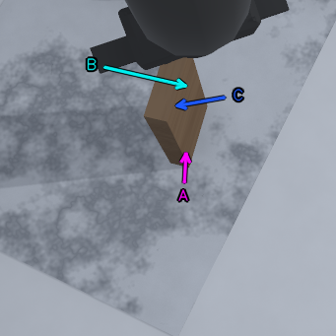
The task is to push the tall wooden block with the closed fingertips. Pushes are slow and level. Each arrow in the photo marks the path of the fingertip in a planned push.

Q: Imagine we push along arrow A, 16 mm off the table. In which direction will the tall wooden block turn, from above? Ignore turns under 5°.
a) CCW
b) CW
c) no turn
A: c
